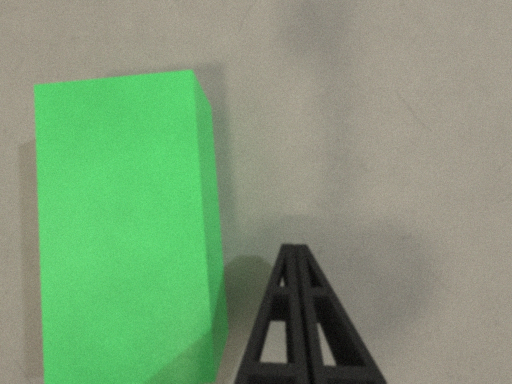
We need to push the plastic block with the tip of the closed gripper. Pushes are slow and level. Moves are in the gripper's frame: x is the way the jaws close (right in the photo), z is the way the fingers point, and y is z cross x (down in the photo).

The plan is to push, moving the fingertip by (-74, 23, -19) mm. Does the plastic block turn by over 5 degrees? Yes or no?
Yes
